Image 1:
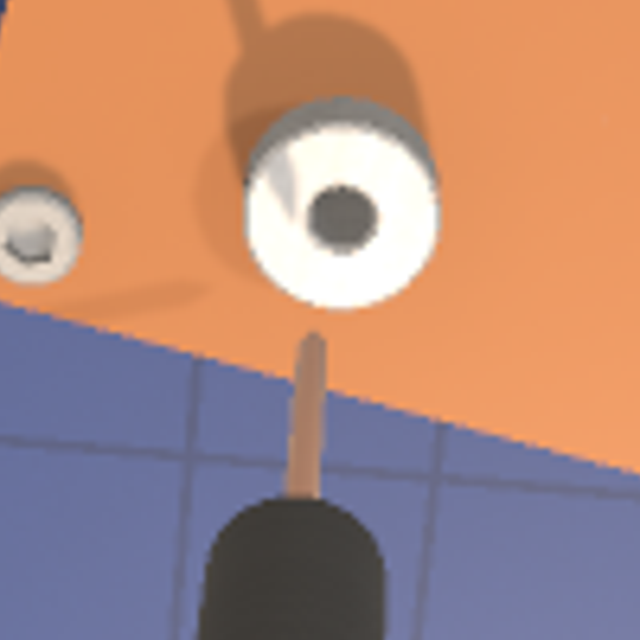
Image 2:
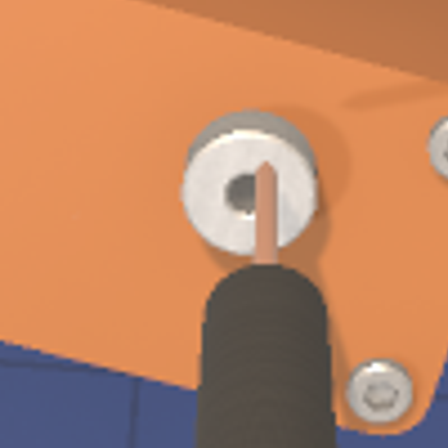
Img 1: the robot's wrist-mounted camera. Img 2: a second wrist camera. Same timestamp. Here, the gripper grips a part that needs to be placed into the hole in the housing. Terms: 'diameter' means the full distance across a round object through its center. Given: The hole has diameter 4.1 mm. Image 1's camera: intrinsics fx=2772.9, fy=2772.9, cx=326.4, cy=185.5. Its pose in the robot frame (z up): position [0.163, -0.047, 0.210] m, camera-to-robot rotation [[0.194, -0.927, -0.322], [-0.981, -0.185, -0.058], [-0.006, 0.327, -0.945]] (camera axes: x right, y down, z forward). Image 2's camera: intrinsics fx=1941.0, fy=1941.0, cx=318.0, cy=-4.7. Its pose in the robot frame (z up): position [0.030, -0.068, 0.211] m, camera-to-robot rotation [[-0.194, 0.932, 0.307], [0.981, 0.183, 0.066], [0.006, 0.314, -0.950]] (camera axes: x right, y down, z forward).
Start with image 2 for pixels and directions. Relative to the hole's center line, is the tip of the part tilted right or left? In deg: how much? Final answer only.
Left, 1°

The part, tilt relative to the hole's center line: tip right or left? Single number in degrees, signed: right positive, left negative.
-1

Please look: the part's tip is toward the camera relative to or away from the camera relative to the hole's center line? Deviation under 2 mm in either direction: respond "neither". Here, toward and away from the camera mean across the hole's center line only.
Toward

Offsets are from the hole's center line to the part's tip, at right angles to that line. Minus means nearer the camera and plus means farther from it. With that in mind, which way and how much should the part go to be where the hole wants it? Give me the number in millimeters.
+6 mm

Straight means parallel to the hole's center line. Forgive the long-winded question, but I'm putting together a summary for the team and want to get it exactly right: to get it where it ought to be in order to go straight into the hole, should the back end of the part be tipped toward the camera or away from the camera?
Away

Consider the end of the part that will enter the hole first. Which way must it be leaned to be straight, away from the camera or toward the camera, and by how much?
Toward the camera, 2°

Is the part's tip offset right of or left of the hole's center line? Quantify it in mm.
Right, 1 mm

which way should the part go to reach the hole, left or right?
left
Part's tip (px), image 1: [313, 330]
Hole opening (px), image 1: [341, 219]
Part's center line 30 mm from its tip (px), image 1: [296, 557]
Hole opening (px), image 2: [249, 196]
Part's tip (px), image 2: [266, 161]
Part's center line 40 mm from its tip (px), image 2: [265, 370]
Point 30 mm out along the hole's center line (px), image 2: [238, 351]
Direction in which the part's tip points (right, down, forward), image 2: [-0.03, -0.29, 0.96]
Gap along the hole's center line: 5 mm
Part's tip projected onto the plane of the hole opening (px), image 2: [267, 140]
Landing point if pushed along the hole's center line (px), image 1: [314, 301]

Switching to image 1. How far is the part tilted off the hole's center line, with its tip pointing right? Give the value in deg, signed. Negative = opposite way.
1
